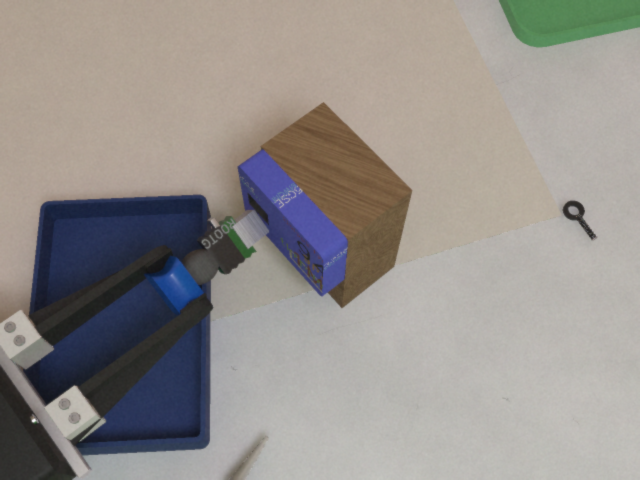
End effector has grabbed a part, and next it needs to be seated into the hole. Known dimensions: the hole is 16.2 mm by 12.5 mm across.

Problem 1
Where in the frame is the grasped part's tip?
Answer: (258, 220)

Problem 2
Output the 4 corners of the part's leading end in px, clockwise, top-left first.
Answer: (248, 209), (254, 210), (269, 230), (262, 230)

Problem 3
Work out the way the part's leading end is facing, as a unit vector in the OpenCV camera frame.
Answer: [0.74, -0.61, 0.29]

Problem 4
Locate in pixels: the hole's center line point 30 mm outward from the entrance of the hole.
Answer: (211, 242)

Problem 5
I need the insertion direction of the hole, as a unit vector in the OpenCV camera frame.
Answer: [0.77, -0.58, 0.27]

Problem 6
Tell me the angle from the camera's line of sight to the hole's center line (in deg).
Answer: 76

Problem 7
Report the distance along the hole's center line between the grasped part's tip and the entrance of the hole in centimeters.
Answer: 0.3 cm

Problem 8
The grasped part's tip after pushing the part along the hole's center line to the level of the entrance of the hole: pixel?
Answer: (262, 217)

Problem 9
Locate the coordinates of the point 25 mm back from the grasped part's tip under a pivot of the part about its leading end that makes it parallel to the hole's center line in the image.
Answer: (220, 248)

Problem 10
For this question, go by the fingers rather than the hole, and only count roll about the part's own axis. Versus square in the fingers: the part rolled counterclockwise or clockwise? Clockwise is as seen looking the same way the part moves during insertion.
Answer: Clockwise

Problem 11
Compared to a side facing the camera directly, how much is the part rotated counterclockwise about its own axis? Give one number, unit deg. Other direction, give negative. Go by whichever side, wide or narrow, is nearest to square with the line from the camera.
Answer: -13

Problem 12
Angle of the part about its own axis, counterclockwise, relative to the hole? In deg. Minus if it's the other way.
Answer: -35

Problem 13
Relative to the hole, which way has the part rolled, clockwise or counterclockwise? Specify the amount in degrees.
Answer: 35° clockwise

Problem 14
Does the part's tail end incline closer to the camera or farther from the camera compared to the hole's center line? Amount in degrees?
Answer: 1° closer

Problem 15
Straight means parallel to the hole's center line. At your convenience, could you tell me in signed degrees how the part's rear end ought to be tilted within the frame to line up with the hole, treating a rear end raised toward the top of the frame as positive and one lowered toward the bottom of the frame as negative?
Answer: +2°

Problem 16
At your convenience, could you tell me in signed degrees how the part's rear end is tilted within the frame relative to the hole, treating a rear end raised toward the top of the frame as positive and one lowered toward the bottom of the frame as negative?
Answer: -2°
